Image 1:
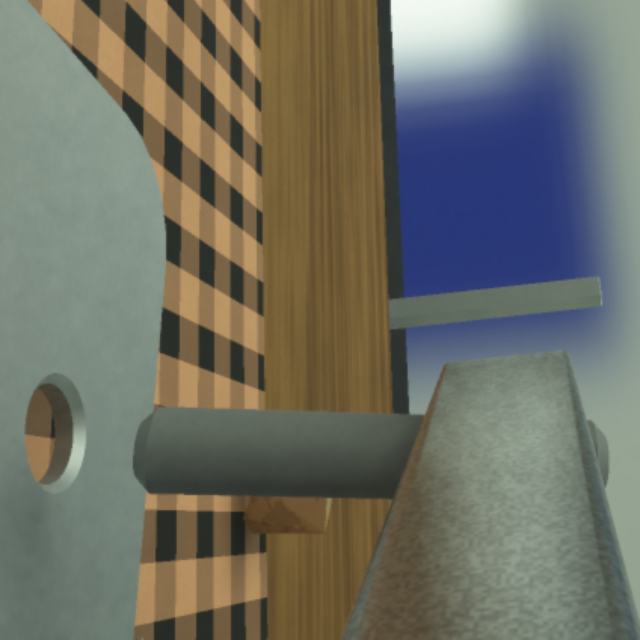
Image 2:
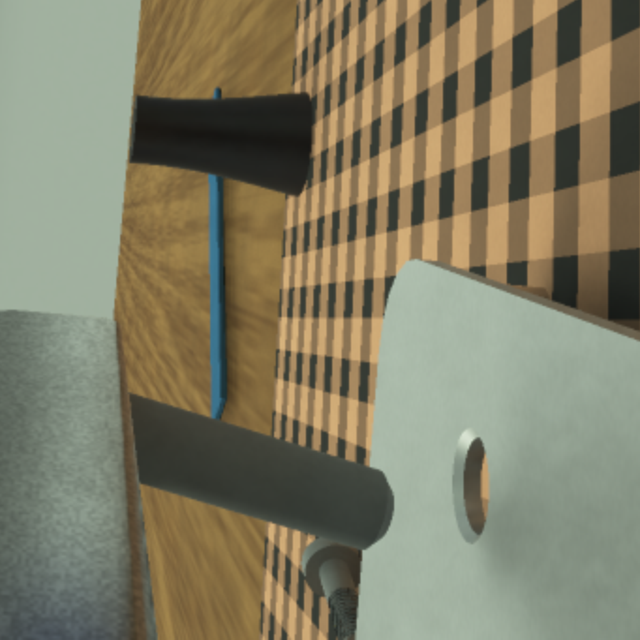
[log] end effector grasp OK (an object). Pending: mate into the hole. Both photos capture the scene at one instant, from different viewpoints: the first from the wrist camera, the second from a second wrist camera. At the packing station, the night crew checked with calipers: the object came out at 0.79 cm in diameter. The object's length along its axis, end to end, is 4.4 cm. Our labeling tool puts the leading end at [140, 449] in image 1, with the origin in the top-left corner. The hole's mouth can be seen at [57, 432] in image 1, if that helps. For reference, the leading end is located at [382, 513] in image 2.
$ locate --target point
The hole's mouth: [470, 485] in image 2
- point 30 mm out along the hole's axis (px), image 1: [361, 400]
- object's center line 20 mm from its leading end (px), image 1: [357, 455]
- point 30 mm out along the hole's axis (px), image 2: [181, 463]
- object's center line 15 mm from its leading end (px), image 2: [243, 470]
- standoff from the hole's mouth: 9.8 mm
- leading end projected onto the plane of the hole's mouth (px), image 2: [478, 520]
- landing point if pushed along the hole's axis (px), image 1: [38, 459]
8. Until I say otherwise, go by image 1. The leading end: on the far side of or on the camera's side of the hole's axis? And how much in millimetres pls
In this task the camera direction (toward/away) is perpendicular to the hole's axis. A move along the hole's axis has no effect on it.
3.3 mm to the camera's side
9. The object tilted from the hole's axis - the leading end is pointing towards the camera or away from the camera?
towards
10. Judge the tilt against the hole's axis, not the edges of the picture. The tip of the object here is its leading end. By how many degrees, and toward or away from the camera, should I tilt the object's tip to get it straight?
12 degrees, away from the camera.
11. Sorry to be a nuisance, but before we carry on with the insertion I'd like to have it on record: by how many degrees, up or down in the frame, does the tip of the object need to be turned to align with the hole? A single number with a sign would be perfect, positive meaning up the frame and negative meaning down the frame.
-8°
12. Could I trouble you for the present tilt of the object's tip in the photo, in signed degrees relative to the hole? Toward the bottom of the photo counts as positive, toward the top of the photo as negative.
-8°
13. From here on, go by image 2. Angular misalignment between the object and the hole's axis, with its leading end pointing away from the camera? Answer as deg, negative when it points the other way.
+8
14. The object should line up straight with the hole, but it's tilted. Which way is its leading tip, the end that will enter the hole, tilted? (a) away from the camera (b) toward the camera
a
